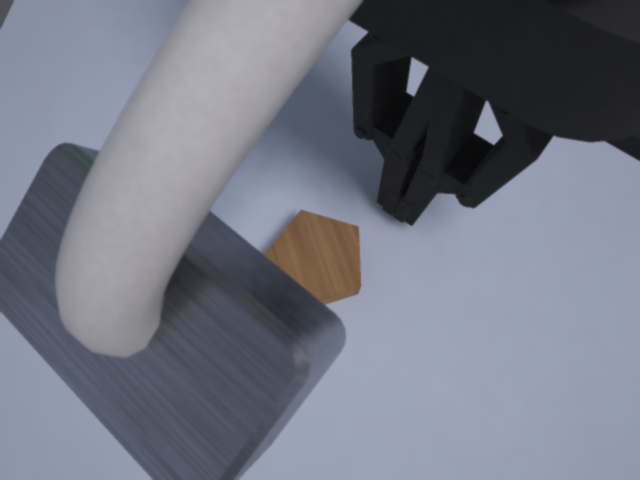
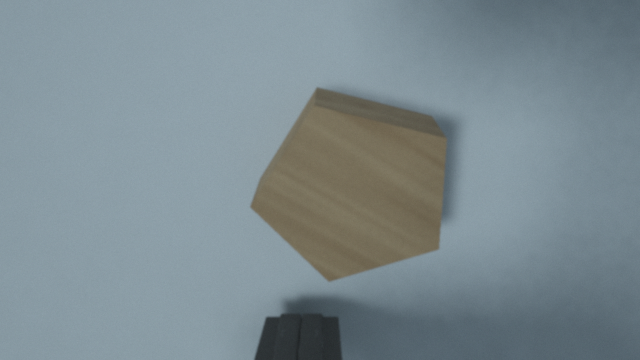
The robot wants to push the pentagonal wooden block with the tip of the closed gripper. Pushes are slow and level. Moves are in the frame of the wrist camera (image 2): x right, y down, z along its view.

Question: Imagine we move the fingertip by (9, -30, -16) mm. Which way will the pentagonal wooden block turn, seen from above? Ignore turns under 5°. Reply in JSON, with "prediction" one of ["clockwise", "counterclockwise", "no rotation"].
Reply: {"prediction": "no rotation"}
